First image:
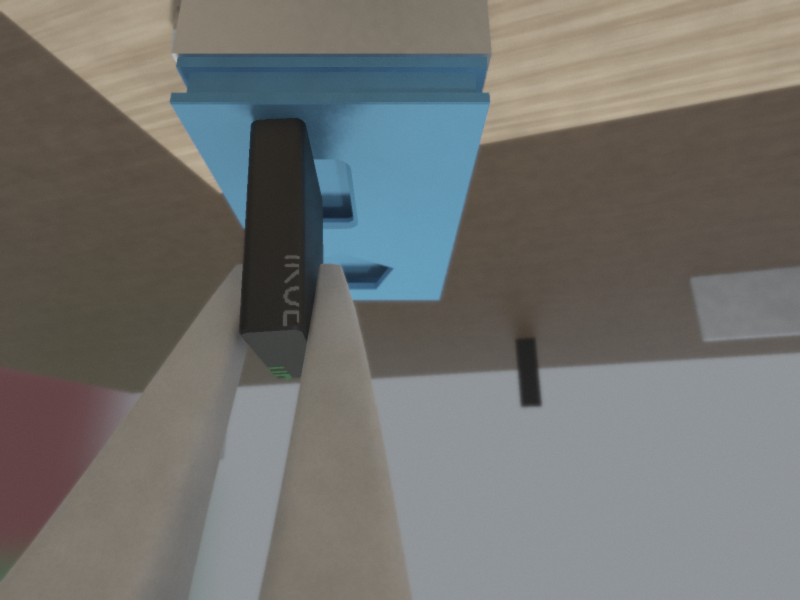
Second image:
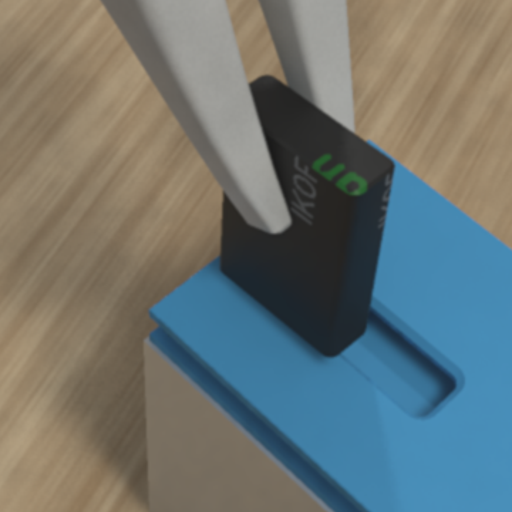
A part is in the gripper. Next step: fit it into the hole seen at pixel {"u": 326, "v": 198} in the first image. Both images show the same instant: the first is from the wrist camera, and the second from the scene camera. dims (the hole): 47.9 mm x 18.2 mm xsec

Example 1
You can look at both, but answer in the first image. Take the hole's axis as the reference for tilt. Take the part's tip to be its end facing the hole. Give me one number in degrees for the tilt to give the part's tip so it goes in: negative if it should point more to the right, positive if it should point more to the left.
-3.0°
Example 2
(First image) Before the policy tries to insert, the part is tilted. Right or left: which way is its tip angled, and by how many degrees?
Left, 3.0 degrees
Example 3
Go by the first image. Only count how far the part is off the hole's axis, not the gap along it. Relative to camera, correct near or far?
Far
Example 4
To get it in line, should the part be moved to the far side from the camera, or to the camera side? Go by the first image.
To the far side from the camera, 24.7 mm.
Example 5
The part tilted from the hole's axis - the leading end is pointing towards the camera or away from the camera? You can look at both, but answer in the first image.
Away
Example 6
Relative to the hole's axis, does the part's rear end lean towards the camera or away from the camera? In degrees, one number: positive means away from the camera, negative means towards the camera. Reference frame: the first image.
-4.5
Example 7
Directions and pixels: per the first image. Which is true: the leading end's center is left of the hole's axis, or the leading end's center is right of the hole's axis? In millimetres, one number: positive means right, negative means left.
-13.8
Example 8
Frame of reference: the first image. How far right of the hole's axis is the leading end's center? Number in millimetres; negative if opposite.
-13.8
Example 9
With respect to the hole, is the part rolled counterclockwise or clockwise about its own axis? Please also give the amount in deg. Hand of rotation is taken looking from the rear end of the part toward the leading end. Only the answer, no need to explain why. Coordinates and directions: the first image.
0.0°
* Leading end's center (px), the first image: (290, 165)
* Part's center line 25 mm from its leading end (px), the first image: (289, 228)
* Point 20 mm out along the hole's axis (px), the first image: (324, 244)
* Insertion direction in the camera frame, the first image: [0.00, -0.94, 0.34]
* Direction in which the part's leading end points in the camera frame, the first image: [-0.07, -0.91, 0.40]
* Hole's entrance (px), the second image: (379, 345)
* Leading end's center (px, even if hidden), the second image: (291, 299)
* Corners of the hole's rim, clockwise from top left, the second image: (297, 311), (340, 276), (463, 379), (421, 418)
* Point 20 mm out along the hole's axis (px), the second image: (388, 307)
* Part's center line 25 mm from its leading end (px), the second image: (297, 242)
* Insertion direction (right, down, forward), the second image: [-0.06, 0.59, 0.80]
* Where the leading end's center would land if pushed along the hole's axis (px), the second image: (290, 305)
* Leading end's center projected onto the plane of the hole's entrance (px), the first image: (291, 157)
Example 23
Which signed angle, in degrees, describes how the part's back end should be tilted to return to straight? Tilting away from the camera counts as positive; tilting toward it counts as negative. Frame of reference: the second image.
-5.4°
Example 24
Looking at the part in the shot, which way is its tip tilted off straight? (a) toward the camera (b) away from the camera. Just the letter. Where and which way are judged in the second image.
a
